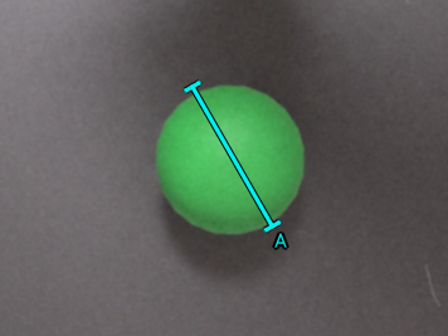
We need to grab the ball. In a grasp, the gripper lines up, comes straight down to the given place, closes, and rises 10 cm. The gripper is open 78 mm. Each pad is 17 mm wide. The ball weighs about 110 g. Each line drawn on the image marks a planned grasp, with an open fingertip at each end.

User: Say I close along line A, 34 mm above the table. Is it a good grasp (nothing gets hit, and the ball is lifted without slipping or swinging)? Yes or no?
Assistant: Yes
